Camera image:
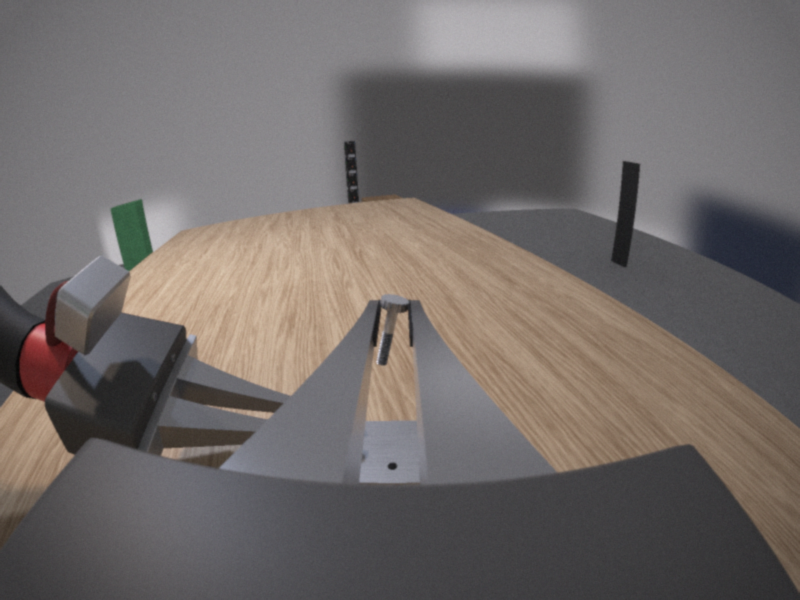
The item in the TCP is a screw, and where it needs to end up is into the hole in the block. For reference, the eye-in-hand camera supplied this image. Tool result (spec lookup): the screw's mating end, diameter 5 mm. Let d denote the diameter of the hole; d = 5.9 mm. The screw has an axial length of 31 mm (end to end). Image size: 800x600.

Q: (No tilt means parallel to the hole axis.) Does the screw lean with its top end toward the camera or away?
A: away

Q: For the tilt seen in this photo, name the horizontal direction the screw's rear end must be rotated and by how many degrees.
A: Left, 14.5°

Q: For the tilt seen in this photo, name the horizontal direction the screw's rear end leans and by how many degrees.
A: Right, 14.5°

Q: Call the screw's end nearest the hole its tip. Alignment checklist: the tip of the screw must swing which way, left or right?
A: right
